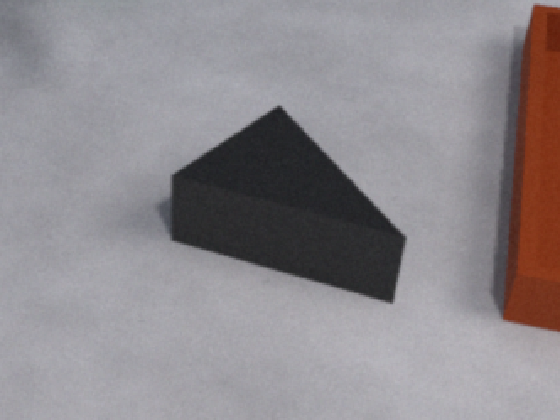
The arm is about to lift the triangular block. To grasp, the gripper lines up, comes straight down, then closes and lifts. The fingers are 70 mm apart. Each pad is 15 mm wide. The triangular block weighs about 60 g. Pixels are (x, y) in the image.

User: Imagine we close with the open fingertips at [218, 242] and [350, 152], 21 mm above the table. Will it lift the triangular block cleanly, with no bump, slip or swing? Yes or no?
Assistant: Yes
